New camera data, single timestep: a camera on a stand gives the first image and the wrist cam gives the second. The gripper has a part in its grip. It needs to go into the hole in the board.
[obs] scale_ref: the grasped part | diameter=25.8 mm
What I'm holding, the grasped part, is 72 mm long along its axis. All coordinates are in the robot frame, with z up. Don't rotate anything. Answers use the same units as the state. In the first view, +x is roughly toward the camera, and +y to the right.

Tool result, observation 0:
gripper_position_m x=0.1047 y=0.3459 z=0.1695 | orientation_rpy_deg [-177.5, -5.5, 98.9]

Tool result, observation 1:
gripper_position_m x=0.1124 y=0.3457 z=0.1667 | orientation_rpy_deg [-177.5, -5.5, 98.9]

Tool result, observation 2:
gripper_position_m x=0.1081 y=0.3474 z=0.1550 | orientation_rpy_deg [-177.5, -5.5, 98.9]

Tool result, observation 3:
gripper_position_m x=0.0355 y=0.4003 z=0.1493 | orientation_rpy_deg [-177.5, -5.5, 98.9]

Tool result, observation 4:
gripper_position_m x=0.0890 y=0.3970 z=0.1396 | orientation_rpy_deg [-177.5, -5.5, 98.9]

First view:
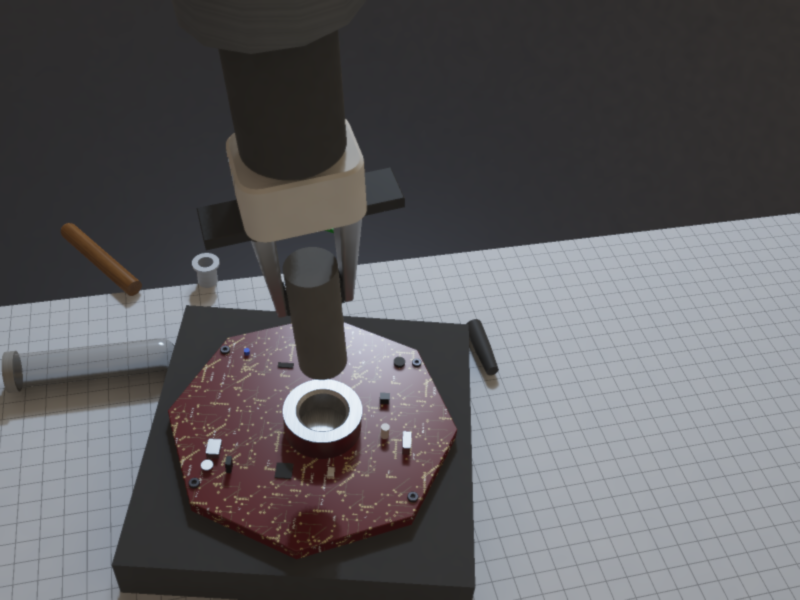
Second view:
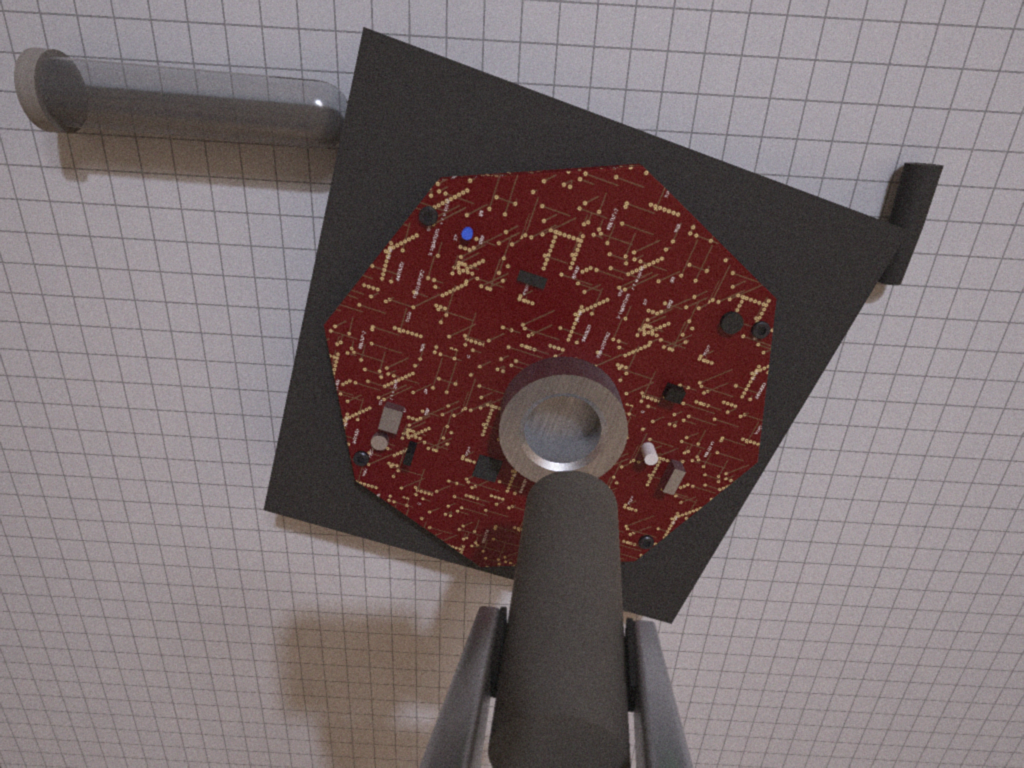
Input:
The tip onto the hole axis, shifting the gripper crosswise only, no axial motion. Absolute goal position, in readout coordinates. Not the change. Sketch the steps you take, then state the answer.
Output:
Now at x=0.0890 y=0.3970 z=0.1396
Move by x=-0.0003 y=-0.0001 z=0.0000
x: 0.0890 - 0.0003 = 0.0887
y: 0.3970 - 0.0001 = 0.3969
z: 0.1396 + 0.0000 = 0.1396
Final answer: x=0.0887 y=0.3969 z=0.1396
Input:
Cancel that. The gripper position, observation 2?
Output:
x=0.1081 y=0.3474 z=0.1550
